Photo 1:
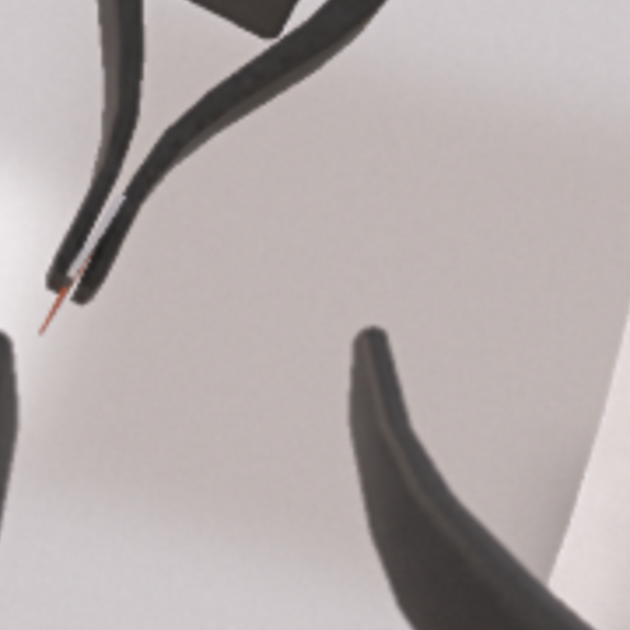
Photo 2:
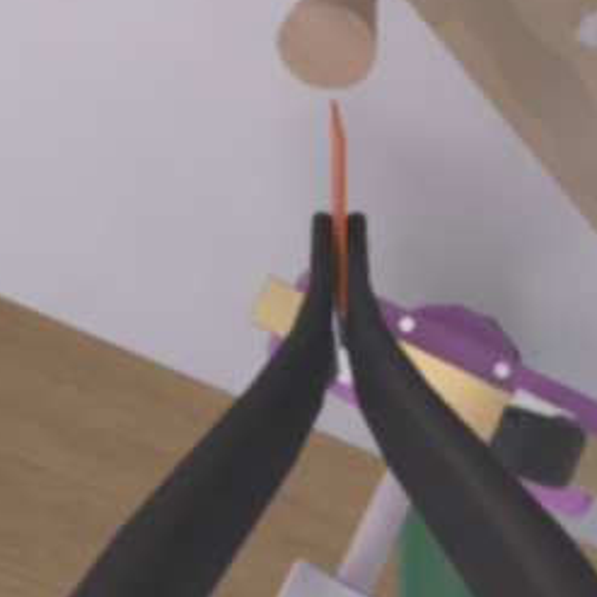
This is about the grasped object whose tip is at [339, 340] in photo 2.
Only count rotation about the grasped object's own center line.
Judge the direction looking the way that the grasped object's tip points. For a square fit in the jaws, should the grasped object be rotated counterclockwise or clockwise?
clockwise

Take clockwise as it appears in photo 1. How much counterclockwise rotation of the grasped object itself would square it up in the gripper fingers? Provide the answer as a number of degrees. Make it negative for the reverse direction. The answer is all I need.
5

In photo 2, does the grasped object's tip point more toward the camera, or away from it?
away
